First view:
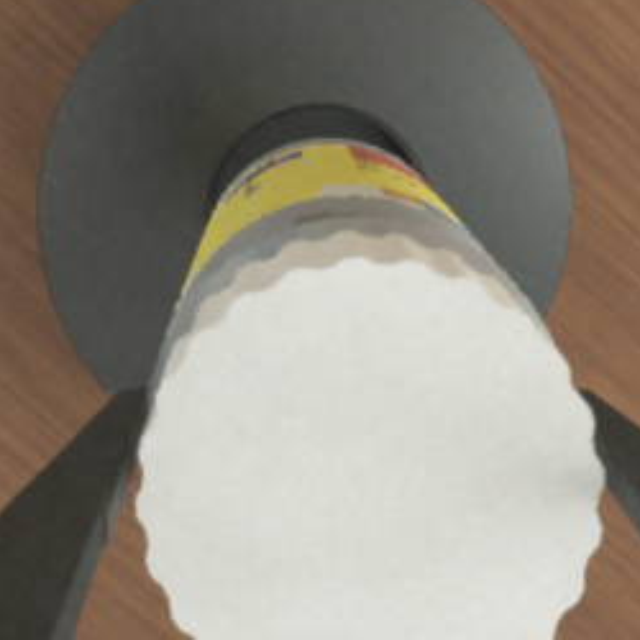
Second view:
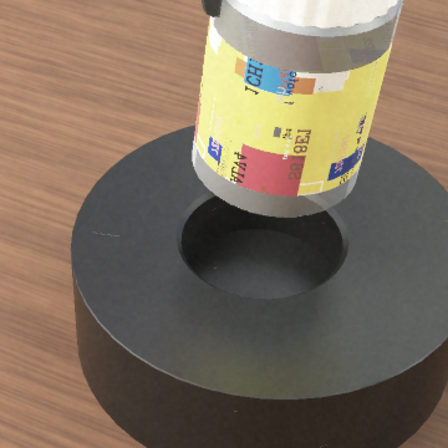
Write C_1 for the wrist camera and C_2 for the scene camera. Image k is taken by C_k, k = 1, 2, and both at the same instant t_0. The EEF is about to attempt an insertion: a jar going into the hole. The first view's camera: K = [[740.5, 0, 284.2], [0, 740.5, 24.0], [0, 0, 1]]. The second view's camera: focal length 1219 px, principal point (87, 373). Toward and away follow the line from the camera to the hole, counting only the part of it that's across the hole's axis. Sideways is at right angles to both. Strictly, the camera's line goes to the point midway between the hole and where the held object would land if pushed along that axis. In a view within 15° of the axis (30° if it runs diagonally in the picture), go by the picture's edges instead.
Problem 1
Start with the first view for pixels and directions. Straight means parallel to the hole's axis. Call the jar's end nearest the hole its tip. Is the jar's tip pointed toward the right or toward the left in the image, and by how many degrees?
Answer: Toward the right, 5°
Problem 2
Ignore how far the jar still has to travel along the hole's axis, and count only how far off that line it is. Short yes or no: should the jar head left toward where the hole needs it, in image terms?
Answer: No
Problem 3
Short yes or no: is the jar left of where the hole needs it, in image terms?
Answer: Yes
